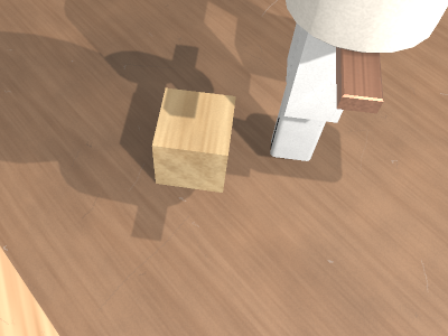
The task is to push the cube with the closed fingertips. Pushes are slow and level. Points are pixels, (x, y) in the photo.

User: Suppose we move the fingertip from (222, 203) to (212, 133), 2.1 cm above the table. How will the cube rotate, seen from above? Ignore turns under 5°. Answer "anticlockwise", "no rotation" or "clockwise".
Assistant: anticlockwise
